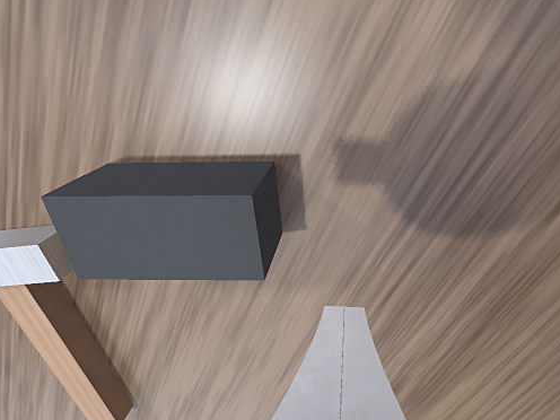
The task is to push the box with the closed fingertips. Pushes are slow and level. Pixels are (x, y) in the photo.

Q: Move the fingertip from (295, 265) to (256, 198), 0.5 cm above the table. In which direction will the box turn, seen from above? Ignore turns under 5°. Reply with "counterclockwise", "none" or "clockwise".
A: counterclockwise
